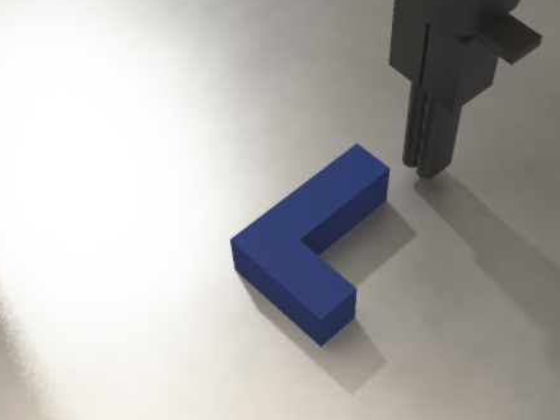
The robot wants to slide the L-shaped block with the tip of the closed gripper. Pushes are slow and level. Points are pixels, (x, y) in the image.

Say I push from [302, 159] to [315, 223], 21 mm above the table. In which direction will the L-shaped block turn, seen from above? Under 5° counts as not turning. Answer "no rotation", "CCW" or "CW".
CW
